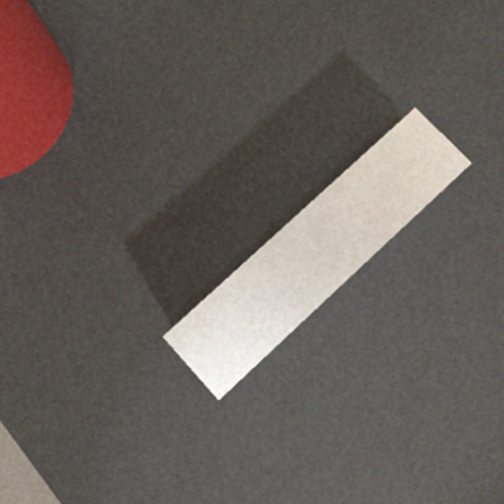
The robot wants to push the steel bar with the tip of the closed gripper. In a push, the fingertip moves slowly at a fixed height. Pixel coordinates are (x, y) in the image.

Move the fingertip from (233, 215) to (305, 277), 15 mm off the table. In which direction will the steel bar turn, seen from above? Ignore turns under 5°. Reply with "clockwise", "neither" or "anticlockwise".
anticlockwise
